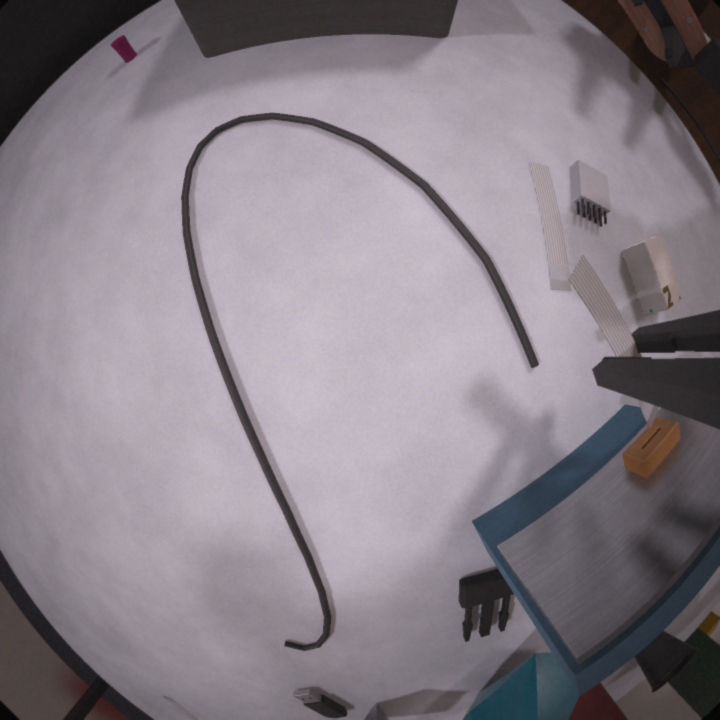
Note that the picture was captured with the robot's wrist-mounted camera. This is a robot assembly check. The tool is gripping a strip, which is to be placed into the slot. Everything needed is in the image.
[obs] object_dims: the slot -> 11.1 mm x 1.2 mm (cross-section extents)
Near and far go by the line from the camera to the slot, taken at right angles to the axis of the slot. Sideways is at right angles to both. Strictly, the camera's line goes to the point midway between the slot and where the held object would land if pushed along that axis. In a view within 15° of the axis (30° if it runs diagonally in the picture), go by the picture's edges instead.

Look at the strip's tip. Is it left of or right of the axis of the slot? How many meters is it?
right, 0.0029 m
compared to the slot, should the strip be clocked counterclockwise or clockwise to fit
clockwise
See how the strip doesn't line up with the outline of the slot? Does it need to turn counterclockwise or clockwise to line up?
clockwise
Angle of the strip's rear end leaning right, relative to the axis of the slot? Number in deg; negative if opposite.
-7.5
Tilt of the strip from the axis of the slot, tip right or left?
right
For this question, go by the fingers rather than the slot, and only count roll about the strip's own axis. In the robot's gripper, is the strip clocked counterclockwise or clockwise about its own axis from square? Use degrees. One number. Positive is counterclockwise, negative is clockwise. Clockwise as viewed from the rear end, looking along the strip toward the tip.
9.3
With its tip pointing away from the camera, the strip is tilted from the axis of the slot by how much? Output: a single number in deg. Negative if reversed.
16.0
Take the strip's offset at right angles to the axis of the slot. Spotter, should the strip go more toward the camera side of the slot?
Yes
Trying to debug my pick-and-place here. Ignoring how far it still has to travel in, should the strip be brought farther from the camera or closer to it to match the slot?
Closer
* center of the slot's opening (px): (651,437)
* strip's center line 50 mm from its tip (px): (594,293)
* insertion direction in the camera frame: [0.48, 0.88, 0.00]
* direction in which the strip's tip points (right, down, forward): [0.71, 0.70, 0.09]
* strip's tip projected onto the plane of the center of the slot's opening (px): (656,424)
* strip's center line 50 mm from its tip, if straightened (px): (608,269)
